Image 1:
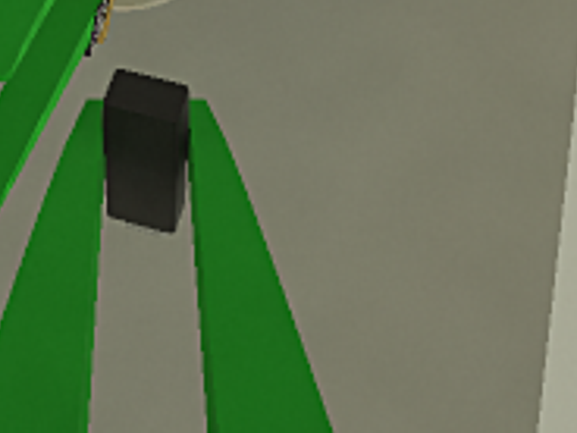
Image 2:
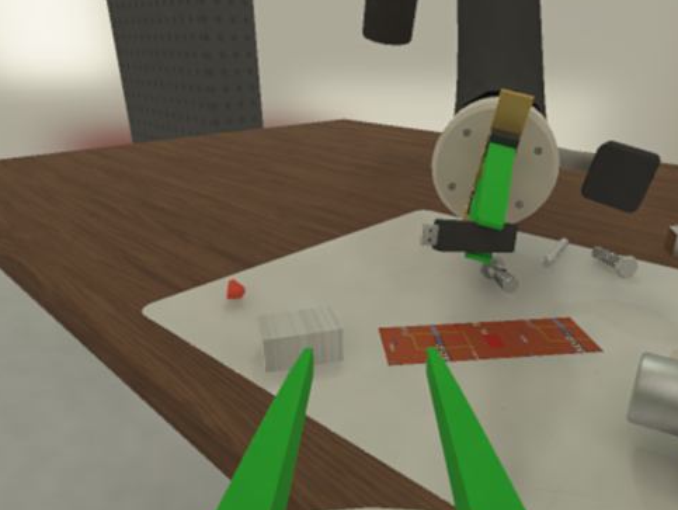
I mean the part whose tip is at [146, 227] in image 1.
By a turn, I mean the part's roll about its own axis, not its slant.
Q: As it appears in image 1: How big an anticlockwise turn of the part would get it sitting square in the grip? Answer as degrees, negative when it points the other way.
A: +17
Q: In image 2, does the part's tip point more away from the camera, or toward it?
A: Toward
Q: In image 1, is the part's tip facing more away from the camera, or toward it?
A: Away
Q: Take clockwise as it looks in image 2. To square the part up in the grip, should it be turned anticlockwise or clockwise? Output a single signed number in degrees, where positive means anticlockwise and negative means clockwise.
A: -17
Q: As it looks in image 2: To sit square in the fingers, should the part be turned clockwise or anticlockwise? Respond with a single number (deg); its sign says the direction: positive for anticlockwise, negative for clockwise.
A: -17
